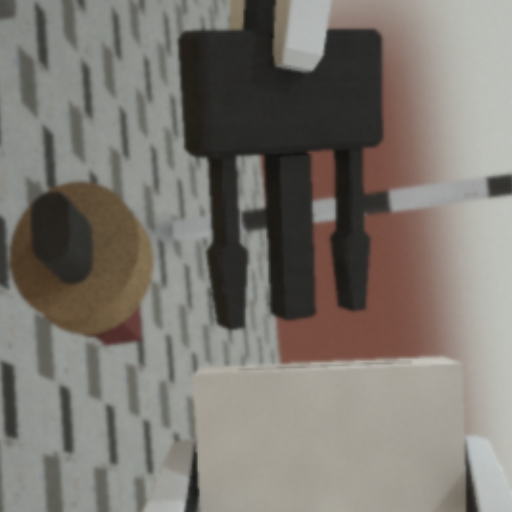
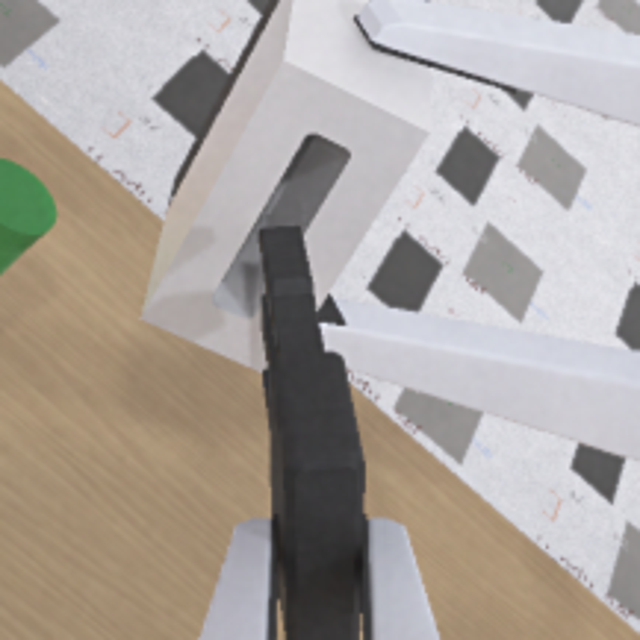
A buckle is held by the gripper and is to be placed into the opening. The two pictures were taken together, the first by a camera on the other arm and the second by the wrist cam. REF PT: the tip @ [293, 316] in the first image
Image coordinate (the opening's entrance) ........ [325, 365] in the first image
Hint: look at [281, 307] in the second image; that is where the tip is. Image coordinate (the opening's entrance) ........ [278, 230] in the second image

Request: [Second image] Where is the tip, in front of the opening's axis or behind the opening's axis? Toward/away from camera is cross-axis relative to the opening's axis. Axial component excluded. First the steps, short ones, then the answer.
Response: The second image: tip at [281, 307], opening at [278, 230]
The first image: tip at [293, 316], opening at [325, 365]
Let g be the gap along the axis, d the offset away from the second image's camera, and s the offset to the right in the second image
s ≈ 1.6 mm
In the second image it looks 9.0 mm out along the axis: 0.53 g + 0.85 d - 0.01 s = 9.0
In the first image it looks 7.7 mm out along the axis: 1.0 g - 0.02 d - 0.06 s = 7.7
Solving: g = 7.9 mm, d = 5.7 mm
Answer: behind
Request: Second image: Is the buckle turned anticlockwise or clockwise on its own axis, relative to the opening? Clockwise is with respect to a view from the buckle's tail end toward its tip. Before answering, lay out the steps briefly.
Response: Across its tip, its midline runs from [260, 309] to [302, 306]
Matched to the opening, that would run from [262, 301] to [299, 313]
So it's rolled about 27° anticlockwise
Answer: anticlockwise
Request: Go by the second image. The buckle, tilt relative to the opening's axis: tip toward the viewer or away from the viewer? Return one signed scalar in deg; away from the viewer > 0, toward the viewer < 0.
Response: -4
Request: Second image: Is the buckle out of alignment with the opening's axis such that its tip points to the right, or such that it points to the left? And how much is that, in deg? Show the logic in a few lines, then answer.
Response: Tip at [281, 307]
30 mm back along its center line: [311, 487]
If it were straight, that would be at [259, 469]
The difference has a component of 53.9 px to the right
At about 9.53 px/mm, that's 53.9 / 9.53 = 5.7 mm
Its tail end leans asin(5.7 / 30) = 11° that way, so its tip points to the left
Answer: 11° left
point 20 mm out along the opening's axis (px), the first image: [319, 237]
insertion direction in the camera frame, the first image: [0.04, 0.99, 0.10]
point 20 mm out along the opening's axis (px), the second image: [265, 325]
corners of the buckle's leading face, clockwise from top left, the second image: [258, 228], [301, 224], [302, 381], [262, 384]
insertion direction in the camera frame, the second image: [0.06, -0.64, 0.77]
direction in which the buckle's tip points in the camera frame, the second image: [-0.12, -0.70, 0.71]
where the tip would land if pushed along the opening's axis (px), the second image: [286, 271]
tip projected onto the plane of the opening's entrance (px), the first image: [295, 368]
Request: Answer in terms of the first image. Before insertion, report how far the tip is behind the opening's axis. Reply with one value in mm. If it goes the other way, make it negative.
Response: -3.6
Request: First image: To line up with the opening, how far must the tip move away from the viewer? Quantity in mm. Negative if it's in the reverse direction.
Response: 3.6
